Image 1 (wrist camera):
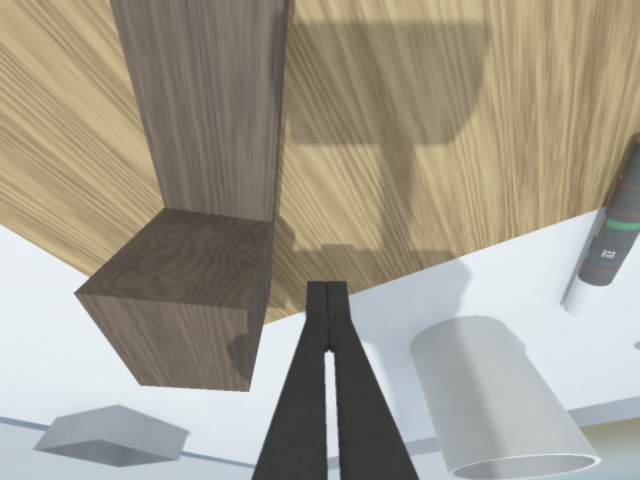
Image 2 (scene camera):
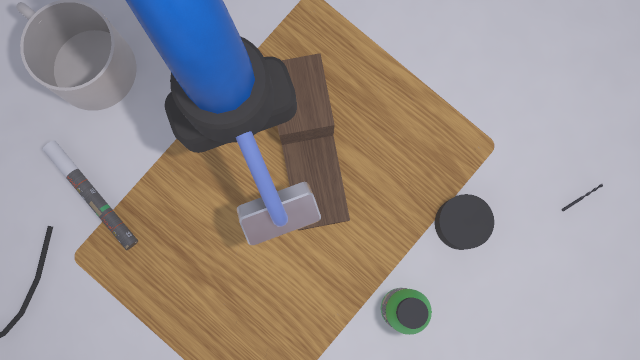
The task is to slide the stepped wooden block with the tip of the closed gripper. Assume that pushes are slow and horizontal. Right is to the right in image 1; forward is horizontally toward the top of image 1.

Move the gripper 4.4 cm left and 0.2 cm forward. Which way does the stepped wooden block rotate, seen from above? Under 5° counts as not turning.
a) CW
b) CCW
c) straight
c

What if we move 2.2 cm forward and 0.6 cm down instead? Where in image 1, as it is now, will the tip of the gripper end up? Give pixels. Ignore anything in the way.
(327, 242)

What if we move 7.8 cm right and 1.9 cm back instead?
(467, 307)

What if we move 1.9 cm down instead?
(325, 259)

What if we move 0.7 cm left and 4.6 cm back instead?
(313, 334)
